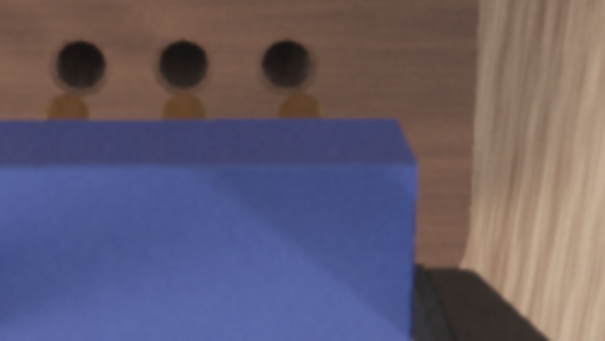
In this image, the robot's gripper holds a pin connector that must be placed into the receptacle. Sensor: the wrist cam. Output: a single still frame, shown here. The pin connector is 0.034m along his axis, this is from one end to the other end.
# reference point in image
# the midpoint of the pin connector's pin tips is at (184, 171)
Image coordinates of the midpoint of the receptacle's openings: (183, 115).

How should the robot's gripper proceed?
It's lined up and straight, so guide it straight in.
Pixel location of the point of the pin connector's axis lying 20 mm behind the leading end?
(184, 246)
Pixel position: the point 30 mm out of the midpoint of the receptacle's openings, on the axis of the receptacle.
(183, 209)
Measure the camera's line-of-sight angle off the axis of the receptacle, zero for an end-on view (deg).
18°
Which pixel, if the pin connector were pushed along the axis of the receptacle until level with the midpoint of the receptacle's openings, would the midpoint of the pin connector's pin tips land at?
(184, 114)
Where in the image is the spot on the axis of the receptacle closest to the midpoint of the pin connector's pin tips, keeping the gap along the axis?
(183, 172)
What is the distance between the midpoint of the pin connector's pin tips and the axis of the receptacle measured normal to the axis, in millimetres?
0.2 mm
